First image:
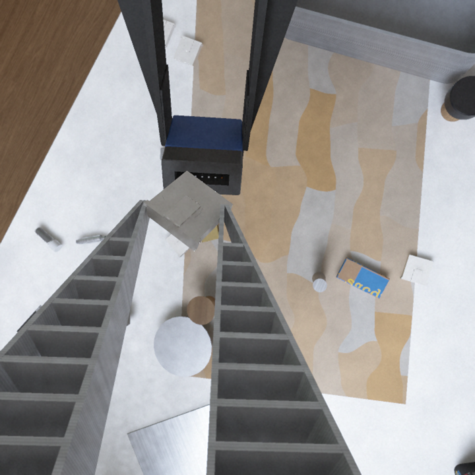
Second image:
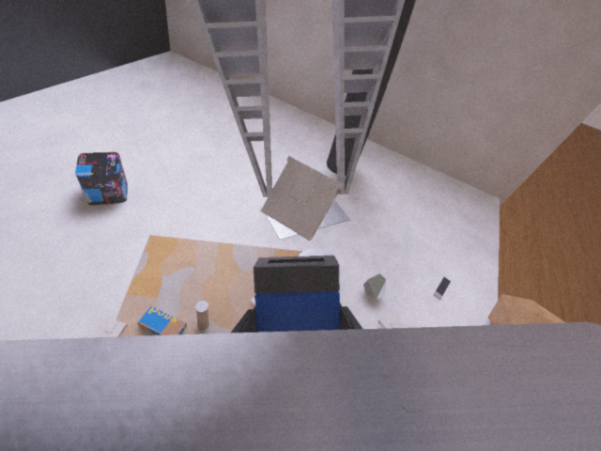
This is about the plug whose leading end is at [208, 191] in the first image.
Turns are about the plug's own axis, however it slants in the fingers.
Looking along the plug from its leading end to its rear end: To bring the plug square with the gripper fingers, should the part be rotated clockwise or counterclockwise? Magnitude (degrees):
Clockwise, 15 deg

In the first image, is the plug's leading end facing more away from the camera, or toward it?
Away
